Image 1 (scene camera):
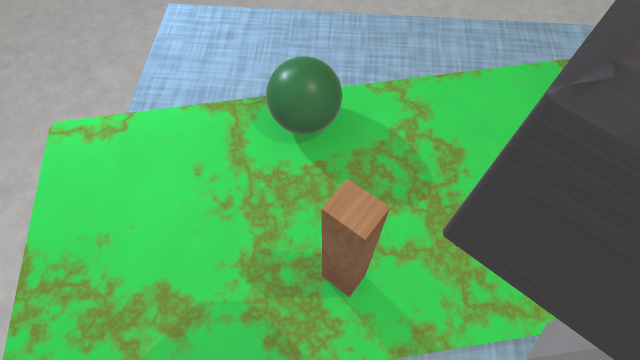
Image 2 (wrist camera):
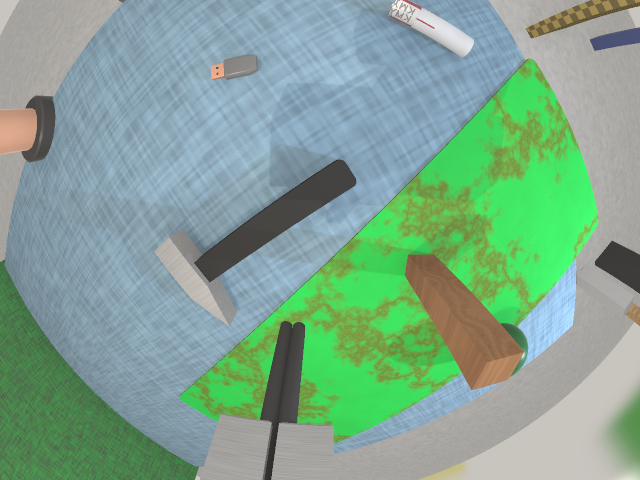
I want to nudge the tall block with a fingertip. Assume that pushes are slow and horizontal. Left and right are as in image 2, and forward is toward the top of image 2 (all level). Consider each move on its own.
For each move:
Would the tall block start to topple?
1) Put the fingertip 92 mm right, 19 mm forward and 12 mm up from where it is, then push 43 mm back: Yes
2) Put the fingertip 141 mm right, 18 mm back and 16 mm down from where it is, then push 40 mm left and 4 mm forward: Yes
